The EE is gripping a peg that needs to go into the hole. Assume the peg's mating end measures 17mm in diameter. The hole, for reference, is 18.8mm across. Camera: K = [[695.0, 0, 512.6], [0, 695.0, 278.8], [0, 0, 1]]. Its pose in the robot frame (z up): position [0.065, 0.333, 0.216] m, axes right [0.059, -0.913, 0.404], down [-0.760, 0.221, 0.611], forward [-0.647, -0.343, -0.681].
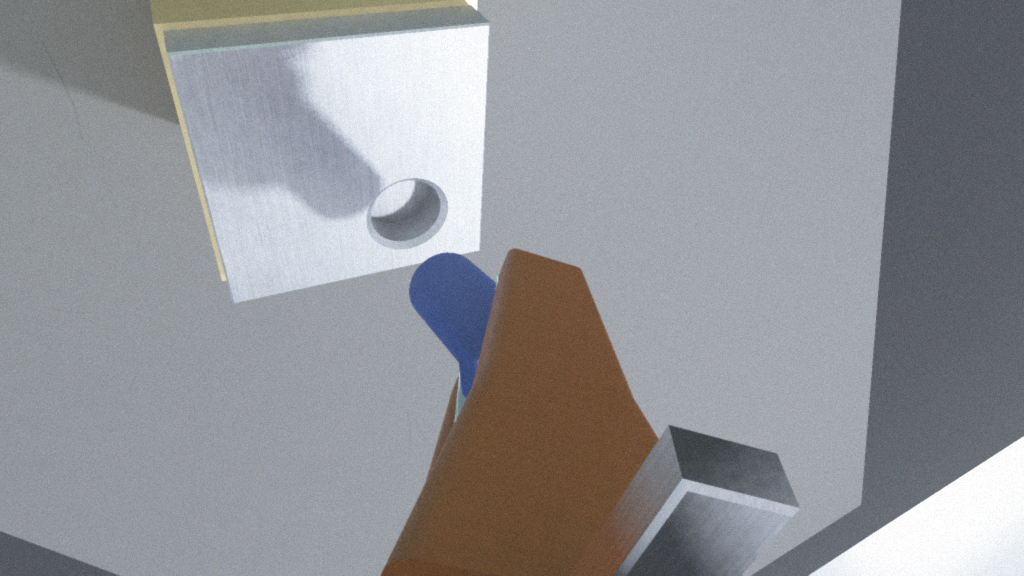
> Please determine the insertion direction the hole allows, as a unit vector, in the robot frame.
[0.00, 0.00, -1.00]
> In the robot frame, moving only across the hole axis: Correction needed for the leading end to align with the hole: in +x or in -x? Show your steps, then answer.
Move right ≈ 0.7 mm, along [0.36, -0.93, 0.00]
Move away from the camera ≈ -0.9 mm, along [-0.93, -0.36, 0.00]
x: 0.7 × 0.36 + -0.9 × -0.93 = 1.1 mm
Answer: +x
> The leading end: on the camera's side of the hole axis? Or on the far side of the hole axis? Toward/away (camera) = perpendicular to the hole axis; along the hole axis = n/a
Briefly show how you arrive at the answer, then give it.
Leading end at [444, 287], hole at [408, 215]
Gap along the axis ≈ 28.7 mm
Pushed straight in, it lands at [407, 218]
Its miss has a component of 2.7 px away from the camera
Scale that way ≈ 3.07 px/mm
Offset = 2.7 / 3.07 = 0.9 mm
Answer: Far side
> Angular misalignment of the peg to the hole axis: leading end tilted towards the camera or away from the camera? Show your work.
If it were straight, the peg would be seen about 45° from end-on
It's seen about 29° from end-on
Its rear end leans 45 - 29 = 16° towards the camera, so its leading end points away from the camera
Answer: Away
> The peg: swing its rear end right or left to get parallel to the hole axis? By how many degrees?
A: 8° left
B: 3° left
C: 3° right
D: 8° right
A
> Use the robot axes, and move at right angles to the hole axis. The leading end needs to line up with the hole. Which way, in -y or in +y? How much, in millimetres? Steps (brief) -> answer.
Move right ≈ 0.7 mm, along [0.36, -0.93, 0.00]
Move away from the camera ≈ -0.9 mm, along [-0.93, -0.36, 0.00]
y: 0.7 × -0.93 + -0.9 × -0.36 = -0.3 mm
Answer: -y, 0.3 mm
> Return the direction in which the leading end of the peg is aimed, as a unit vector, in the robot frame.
[-0.31, 0.03, -0.95]
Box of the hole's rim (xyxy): [372, 183, 442, 244]
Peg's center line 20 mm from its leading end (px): [478, 321]
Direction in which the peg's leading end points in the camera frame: [-0.43, -0.34, 0.84]
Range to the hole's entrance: 18.2 cm
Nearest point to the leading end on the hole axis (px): [445, 283]
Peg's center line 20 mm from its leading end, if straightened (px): [476, 345]
